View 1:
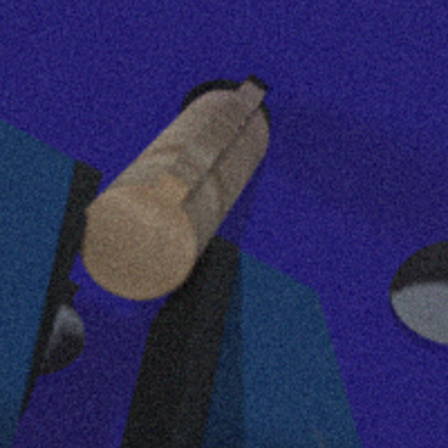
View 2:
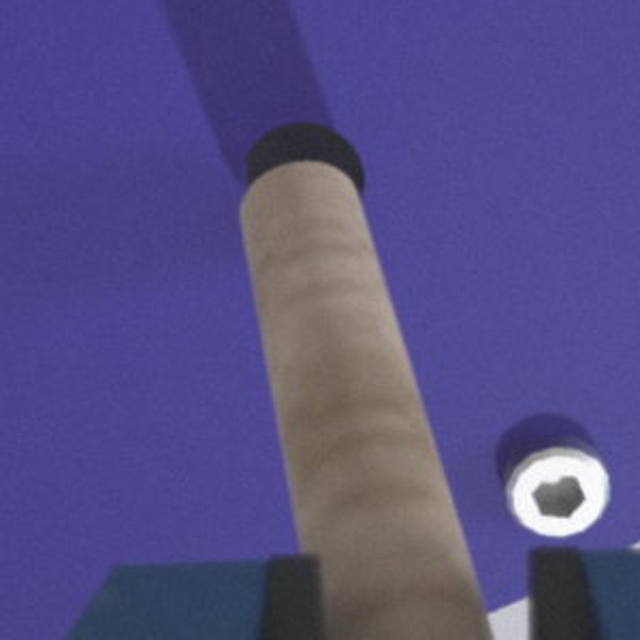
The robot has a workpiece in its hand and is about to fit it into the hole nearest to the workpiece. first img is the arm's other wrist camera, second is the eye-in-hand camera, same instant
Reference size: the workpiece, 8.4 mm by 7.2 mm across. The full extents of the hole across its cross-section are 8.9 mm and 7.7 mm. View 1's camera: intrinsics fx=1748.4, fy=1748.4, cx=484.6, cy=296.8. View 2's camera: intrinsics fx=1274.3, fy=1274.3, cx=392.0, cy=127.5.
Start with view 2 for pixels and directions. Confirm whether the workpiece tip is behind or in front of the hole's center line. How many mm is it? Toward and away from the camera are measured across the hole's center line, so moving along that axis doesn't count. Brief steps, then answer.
View 2: tip at (299,208), hole at (303,180)
View 1: tip at (225,133), hole at (225,119)
Let g be the gap along the axis, d the offset away from view 2's camera, and s the offset to the right in view 2
s ≈ 0.1 mm
In view 2 it looks 1.7 mm out along the axis: 0.35 g + 0.94 d = 1.7
In view 1 it looks 1.1 mm out along the axis: 0.52 g - 0.73 d - 0.44 s = 1.1
Solving: g = 3.1 mm, d = 0.6 mm
Answer: Behind, 0.6 mm
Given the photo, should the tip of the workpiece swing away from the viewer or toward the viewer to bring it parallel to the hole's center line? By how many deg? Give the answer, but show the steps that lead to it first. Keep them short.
Tip at (299,208)
20 mm back along its center line: (361,463)
If it were straight, that would be at (269,370)
The difference has a component of 90.8 px away from the viewer
At about 18.88 px/mm, that's 90.8 / 18.88 = 4.8 mm
Its back end leans asin(4.8 / 20) = 14° that way, so its tip points toward the viewer
Answer: Away, 14°
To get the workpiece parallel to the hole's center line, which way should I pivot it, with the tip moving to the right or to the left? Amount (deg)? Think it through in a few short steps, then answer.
Tip at (299,208)
20 mm back along its center line: (361,463)
If it were straight, that would be at (269,370)
The difference has a component of 110.0 px to the right
At about 21.4 px/mm, that's 110.0 / 21.4 = 5.1 mm
Its back end leans asin(5.1 / 20) = 15° that way, so its tip points to the left
Answer: Right, 15°
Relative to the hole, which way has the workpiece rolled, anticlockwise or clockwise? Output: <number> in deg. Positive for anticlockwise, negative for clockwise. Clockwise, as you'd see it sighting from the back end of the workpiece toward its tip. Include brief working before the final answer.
Across its tip, its midline runs from (240,216) to (357,200)
Matched to the hole, that would run from (240,209) to (356,207)
So it's rolled about 9° anticlockwise
Answer: +9
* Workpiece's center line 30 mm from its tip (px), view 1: (161,213)
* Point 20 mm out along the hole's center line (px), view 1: (191,255)
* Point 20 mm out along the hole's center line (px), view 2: (276,326)
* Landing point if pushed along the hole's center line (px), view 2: (302,190)
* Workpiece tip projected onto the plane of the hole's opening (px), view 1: (229,114)
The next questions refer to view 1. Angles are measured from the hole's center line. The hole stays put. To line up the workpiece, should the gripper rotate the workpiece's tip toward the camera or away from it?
Rotate the tip 20° toward the camera.
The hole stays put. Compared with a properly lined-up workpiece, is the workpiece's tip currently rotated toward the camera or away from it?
The tip is rotated 20° away from the camera.
